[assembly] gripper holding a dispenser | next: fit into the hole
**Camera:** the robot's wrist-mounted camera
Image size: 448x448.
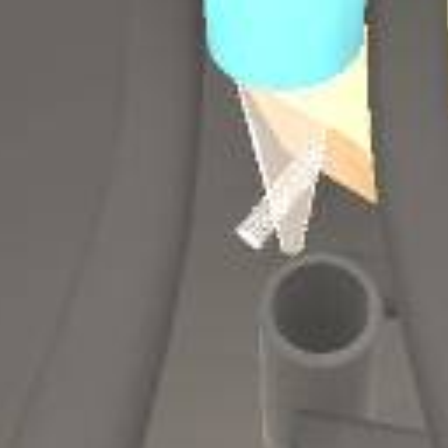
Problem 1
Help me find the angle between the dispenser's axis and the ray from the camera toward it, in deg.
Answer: 38.5°
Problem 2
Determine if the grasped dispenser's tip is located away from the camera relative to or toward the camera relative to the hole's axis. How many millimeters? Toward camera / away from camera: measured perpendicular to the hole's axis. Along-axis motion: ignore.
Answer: Toward, 3 mm
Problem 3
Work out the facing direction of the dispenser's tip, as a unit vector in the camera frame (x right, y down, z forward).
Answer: [0.04, 0.71, 0.71]
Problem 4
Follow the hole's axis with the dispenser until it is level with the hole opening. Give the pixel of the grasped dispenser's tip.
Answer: (291,327)
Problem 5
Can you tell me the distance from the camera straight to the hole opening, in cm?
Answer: 19.4 cm
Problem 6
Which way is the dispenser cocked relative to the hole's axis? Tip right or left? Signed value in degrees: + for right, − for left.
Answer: 1.4
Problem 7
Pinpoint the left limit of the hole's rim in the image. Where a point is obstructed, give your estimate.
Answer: (271,306)
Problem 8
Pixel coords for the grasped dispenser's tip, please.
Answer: (291,246)
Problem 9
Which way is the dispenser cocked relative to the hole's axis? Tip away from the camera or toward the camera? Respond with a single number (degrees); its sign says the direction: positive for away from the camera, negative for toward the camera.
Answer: -11.0
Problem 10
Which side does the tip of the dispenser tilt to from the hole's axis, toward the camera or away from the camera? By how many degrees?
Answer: Toward, 11.0°
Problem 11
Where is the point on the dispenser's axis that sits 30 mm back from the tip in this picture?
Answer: (286,57)
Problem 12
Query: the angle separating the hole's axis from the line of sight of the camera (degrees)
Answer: 25.2°
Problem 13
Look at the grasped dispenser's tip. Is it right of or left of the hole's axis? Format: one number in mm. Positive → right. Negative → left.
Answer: -4
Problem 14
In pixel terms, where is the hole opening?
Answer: (320,307)
